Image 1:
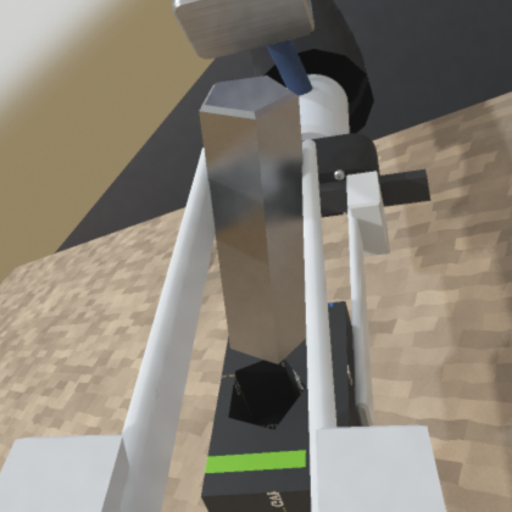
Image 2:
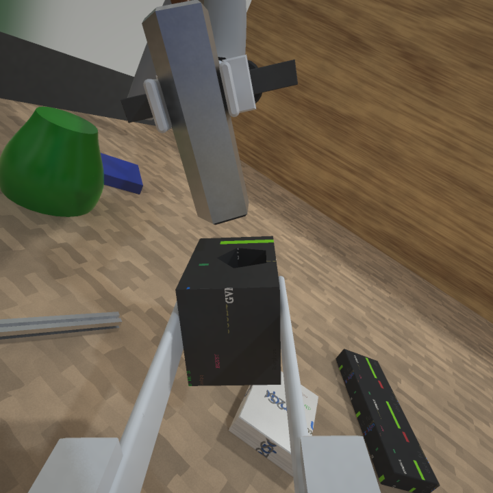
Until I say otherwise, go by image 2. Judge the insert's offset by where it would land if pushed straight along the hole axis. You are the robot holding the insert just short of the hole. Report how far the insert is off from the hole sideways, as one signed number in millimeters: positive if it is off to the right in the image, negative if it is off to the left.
-6.8 mm
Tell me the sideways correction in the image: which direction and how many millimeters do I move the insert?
Right, 6.8 mm
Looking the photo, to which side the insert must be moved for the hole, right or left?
Right
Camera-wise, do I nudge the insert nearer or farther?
farther
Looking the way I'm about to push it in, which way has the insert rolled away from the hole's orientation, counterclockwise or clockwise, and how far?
Clockwise, 2°.
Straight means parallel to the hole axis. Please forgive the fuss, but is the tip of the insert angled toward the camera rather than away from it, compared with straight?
No
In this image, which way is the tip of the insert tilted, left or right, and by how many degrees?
Right, 9 degrees
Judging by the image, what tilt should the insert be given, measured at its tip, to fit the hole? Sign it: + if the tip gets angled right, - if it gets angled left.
-9°
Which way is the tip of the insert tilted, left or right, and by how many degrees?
Right, 9 degrees
